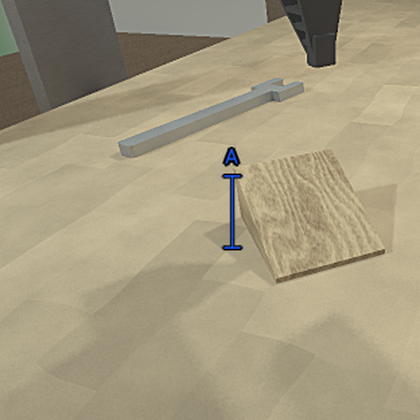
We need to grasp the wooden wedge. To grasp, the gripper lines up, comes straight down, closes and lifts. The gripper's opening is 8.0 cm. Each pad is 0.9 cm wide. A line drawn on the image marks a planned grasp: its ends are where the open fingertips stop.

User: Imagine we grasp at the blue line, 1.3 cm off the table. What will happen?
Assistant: A finger catches its edge, and pushes it aside.
